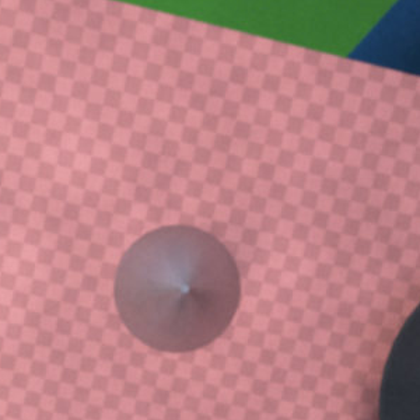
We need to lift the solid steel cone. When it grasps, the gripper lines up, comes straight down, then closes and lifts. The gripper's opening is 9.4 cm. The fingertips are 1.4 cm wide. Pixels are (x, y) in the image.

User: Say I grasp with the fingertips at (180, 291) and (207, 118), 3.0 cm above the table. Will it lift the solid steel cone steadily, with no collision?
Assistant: No
